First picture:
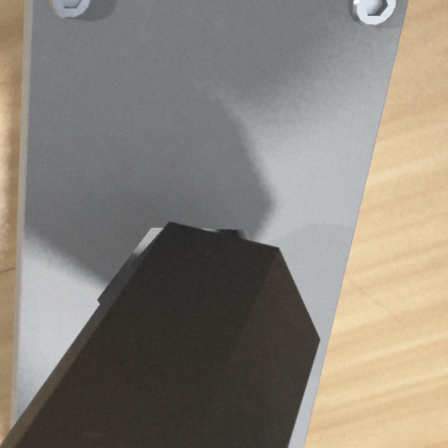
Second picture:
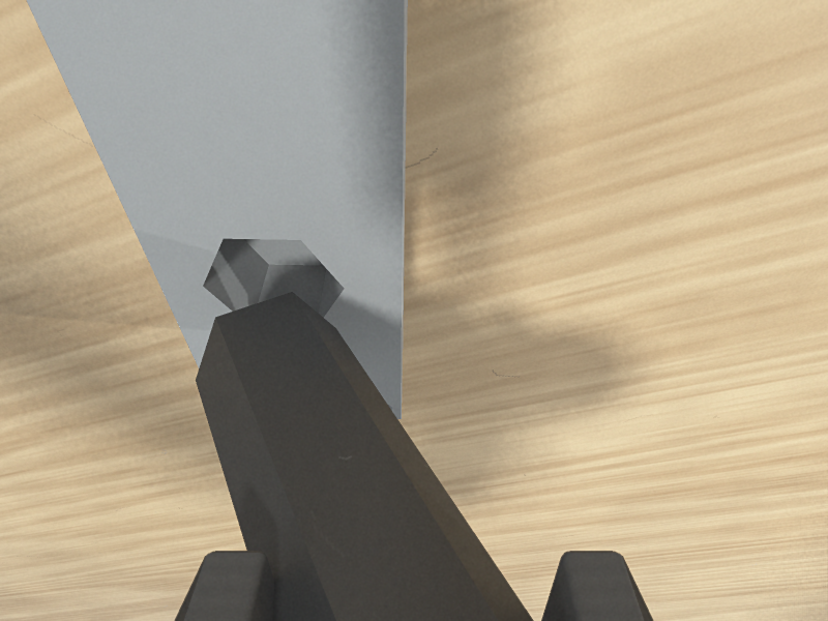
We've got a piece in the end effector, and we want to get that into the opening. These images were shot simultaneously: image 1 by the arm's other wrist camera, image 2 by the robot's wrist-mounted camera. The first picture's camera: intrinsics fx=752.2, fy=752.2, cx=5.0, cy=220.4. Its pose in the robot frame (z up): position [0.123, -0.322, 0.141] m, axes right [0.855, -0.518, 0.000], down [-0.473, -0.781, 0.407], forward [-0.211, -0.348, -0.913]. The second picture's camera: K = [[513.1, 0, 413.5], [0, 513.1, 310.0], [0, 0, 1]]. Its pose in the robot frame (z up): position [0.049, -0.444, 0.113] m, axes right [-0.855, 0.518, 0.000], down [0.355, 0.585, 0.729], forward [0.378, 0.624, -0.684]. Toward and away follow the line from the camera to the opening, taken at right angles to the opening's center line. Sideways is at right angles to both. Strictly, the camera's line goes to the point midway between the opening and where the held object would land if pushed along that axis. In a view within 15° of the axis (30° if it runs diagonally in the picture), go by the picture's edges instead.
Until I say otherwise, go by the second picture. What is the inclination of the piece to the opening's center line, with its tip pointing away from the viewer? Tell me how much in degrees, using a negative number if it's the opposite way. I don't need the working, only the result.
19
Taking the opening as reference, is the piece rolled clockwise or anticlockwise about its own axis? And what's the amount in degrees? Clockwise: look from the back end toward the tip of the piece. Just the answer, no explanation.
1 degree anticlockwise
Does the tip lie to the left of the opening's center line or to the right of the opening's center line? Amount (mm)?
2.5 mm right
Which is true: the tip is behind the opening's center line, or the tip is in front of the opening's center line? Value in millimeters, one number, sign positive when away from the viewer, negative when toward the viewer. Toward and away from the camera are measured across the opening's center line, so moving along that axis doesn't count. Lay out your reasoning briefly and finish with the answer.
The second picture: tip at (269,352), opening at (273,287)
The first picture: tip at (212,308), opening at (189,301)
Let g be the gap along the axis, d the offset away from the second picture's camera, and s the offset to the right in the second picture
s ≈ 2.5 mm
In the second picture it looks 13.6 mm out along the axis: 0.72 g + 0.69 d - 0.01 s = 13.6
In the first picture it looks 2.2 mm out along the axis: 0.54 g - 0.58 d - 0.61 s = 2.2
Solving: g = 13.3 mm, d = 5.9 mm
Final answer: 5.9
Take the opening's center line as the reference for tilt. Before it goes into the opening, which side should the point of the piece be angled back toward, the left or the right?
It should be angled back toward the right.
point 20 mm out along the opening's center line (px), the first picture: (220,372)
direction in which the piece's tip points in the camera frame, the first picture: [0.48, -0.47, 0.74]
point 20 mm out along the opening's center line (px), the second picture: (254,359)
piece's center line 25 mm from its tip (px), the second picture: (310,436)
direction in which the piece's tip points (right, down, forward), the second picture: [-0.48, -0.54, 0.69]
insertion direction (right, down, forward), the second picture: [0.00, -0.73, 0.68]
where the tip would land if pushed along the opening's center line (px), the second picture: (280,307)
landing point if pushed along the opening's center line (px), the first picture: (191,267)
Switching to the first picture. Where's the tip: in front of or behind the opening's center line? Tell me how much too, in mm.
5.8 mm in front
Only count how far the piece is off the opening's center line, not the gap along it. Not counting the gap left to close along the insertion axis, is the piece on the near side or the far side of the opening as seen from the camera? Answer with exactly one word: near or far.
near
